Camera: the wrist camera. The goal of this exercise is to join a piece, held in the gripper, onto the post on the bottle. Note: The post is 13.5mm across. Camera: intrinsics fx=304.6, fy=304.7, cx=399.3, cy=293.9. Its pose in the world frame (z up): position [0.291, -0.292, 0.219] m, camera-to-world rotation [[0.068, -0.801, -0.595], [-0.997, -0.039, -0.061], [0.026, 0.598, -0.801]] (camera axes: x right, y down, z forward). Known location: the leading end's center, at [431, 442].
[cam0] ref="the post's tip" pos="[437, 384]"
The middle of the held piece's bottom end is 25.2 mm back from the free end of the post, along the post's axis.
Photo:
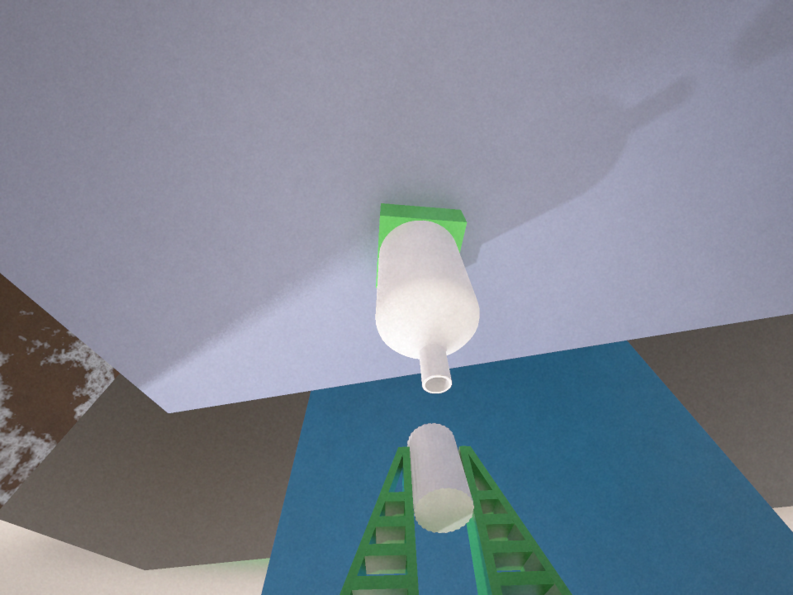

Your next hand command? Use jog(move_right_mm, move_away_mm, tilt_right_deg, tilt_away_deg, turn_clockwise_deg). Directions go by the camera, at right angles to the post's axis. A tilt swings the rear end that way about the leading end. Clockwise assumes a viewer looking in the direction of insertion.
jog(5.6, -1.5, -4, 19, 0)
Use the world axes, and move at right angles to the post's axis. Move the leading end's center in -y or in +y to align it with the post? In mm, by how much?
-y, 5 mm
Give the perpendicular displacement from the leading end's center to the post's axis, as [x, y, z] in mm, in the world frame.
[2.7, -5.2, 0.0]
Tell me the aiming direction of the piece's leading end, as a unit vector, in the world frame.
[-0.34, 0.00, -0.94]
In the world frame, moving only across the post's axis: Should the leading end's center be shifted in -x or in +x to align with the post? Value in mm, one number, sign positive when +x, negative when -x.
3
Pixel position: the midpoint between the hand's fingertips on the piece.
[433, 453]
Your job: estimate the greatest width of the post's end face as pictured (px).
30 px
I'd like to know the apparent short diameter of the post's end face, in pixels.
18 px
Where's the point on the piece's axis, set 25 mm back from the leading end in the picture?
[442, 503]
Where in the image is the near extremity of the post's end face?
[436, 375]
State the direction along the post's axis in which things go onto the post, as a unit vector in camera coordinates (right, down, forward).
[-0.03, -0.60, 0.80]
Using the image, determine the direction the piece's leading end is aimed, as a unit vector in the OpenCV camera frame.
[-0.05, -0.29, 0.95]
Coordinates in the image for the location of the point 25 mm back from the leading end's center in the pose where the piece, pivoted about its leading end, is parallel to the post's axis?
[439, 518]
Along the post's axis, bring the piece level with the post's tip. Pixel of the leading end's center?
[425, 388]
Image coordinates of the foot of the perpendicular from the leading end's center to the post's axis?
[445, 439]
